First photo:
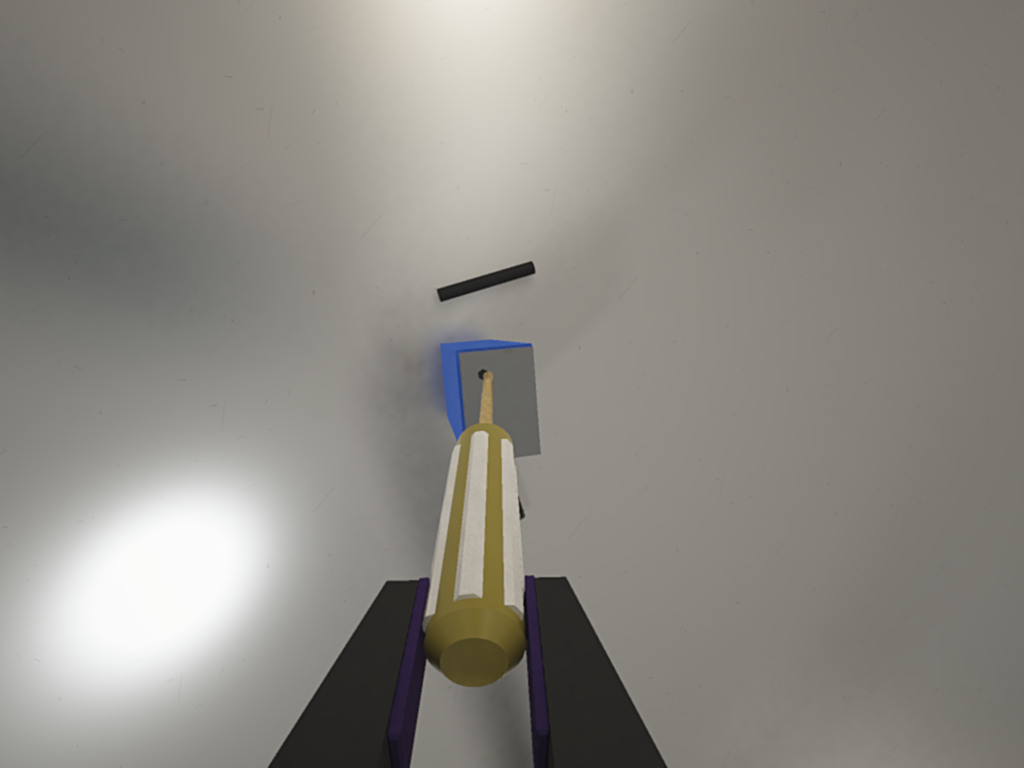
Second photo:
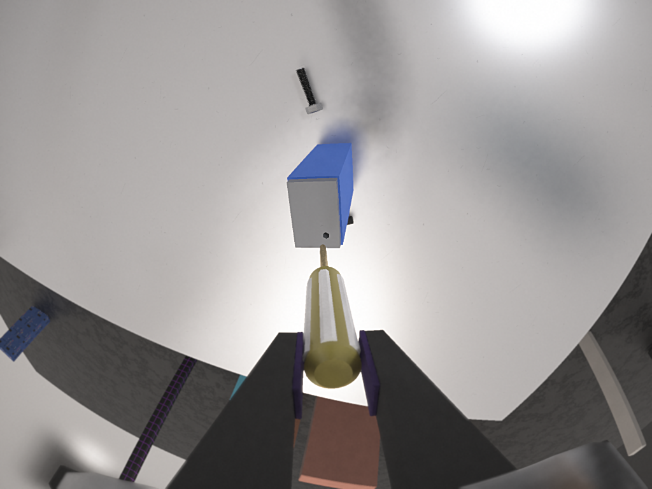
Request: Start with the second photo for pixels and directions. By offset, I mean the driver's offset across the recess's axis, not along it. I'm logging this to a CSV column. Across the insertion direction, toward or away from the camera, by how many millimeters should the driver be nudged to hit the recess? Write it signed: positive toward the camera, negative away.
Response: 1
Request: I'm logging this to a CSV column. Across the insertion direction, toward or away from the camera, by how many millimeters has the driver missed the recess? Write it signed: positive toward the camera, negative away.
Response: -1
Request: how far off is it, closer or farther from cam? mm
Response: farther, 1 mm
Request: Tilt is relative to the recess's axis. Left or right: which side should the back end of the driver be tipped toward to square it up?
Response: Left
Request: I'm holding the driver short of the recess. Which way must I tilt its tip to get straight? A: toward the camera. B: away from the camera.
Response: A
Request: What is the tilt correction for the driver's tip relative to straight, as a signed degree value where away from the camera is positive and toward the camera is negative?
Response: -16.9°
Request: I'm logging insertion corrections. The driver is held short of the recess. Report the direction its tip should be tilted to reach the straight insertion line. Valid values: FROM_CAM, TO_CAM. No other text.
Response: TO_CAM
